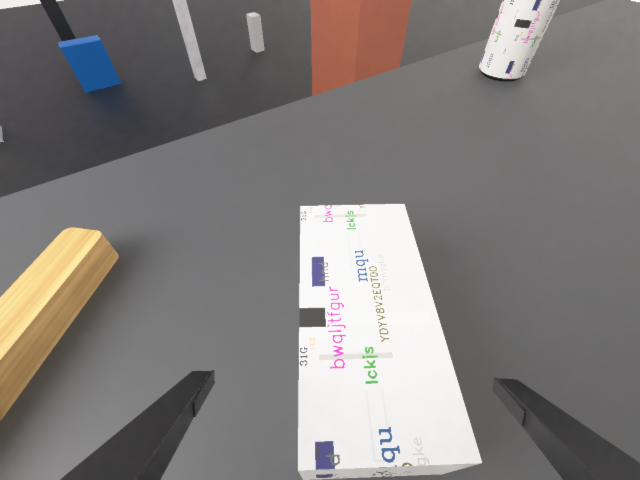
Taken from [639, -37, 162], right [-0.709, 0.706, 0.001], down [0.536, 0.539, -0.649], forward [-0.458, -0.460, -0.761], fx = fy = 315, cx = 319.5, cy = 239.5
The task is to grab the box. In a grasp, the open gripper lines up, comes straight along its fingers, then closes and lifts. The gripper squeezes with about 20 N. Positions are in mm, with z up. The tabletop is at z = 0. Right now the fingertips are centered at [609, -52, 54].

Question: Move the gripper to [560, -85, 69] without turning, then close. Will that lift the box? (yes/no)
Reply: no

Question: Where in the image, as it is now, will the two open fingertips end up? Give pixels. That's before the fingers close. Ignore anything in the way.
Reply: [261, 219] and [484, 223]
